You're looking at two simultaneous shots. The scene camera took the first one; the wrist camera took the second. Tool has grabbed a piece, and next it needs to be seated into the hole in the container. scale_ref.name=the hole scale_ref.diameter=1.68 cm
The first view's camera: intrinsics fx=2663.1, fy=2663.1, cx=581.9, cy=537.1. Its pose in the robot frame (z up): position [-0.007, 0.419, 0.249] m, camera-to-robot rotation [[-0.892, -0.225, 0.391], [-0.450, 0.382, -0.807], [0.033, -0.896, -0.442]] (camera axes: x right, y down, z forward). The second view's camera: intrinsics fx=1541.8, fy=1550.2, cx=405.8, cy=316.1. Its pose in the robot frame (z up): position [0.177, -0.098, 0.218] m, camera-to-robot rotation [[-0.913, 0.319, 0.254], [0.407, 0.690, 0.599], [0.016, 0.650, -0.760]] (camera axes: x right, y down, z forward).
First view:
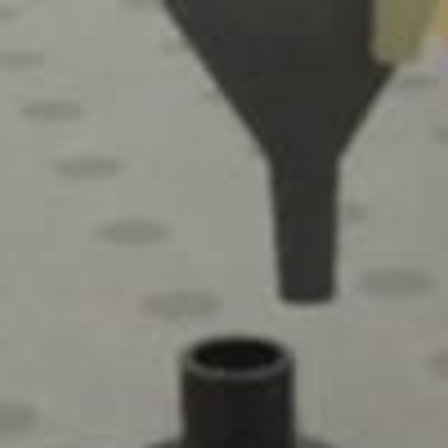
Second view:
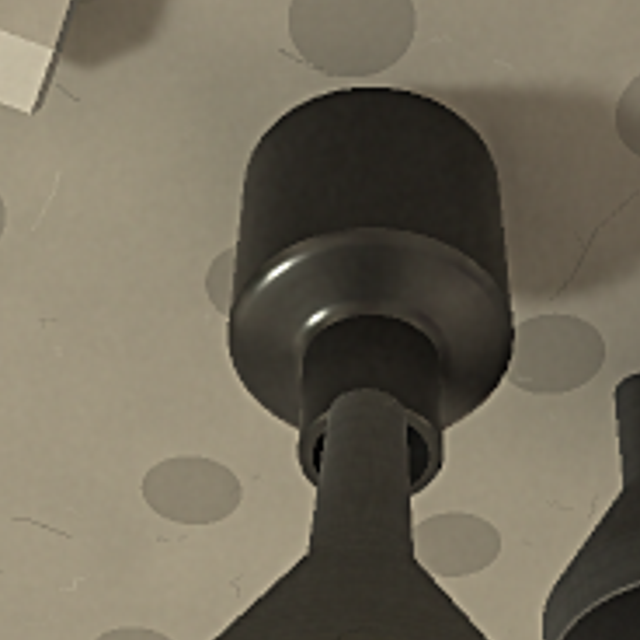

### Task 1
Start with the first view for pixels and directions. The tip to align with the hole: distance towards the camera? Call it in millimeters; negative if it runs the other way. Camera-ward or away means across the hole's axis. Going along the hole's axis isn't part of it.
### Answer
+8.7
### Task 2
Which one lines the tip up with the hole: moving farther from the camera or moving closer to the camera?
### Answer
Closer
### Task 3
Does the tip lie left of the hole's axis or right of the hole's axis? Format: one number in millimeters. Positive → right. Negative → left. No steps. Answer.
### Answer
+13.0
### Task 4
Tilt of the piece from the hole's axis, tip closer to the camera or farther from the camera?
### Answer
Closer
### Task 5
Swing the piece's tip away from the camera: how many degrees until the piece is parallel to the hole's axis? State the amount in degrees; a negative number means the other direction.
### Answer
+2
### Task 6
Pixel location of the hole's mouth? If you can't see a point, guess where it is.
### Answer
(236, 355)
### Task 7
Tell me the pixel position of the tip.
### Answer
(307, 296)
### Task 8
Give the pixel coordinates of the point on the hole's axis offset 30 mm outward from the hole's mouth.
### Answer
(232, 197)
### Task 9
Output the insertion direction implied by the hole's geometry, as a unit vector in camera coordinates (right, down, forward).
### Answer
[-0.03, 0.90, 0.44]
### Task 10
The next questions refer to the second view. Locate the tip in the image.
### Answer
(367, 417)
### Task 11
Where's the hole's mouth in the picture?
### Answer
(371, 457)
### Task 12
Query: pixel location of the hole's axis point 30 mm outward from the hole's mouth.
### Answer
(370, 625)
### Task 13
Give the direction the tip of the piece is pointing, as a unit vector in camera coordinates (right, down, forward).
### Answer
[0.01, -0.65, 0.76]
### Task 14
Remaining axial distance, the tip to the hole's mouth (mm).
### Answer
8.0 mm
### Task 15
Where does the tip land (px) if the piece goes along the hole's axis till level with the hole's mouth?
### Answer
(367, 376)
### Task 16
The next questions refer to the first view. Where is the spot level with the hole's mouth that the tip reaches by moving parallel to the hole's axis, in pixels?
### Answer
(307, 336)
